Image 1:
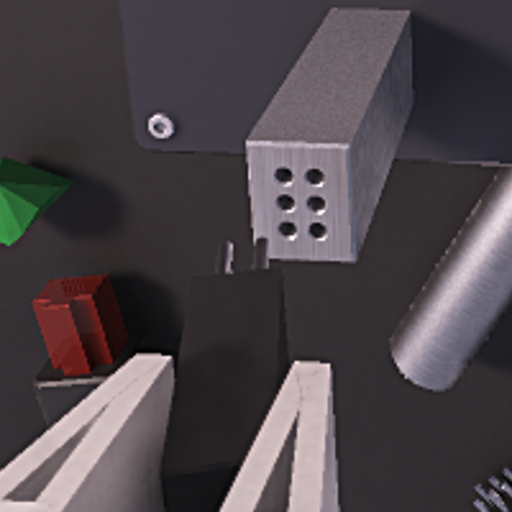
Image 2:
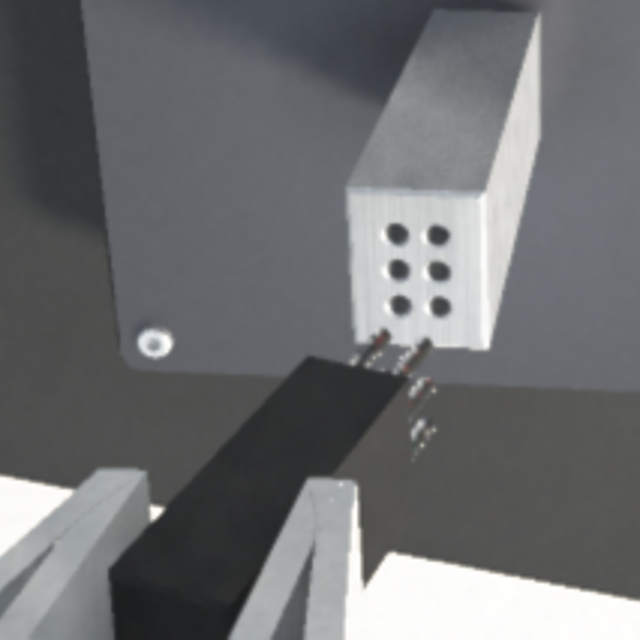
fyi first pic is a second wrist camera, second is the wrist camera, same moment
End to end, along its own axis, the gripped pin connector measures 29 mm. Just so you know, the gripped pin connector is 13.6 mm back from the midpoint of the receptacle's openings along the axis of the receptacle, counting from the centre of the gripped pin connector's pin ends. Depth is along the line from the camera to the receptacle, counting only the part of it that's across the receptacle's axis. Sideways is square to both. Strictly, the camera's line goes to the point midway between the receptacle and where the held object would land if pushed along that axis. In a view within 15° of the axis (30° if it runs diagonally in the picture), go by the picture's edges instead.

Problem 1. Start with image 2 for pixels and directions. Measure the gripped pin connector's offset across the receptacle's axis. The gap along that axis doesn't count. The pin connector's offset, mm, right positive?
1.9 mm
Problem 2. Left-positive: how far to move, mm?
1.9 mm
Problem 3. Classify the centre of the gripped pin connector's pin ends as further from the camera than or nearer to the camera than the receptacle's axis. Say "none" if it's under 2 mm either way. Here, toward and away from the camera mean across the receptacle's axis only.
none
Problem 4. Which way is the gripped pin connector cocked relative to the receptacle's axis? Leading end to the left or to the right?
right
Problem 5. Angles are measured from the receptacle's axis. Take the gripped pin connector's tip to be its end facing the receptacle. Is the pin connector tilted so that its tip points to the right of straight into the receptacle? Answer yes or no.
yes
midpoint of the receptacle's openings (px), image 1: (300,204)
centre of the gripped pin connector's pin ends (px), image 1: (246,273)
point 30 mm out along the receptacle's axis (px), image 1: (205,400)
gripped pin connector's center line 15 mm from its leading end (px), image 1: (236,385)
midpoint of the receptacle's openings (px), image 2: (417,271)
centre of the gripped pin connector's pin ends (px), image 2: (405,380)
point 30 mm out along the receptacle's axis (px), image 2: (324,534)
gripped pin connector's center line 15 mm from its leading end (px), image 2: (302,511)
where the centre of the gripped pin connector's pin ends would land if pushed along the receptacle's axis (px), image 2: (438,278)
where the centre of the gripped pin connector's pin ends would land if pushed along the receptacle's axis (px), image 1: (285,199)
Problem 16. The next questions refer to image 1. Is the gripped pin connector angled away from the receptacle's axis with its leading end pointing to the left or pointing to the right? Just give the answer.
left
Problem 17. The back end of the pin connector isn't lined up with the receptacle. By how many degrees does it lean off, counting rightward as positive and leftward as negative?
+14°
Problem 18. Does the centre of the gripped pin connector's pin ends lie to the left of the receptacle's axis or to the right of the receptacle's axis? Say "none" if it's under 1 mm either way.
left
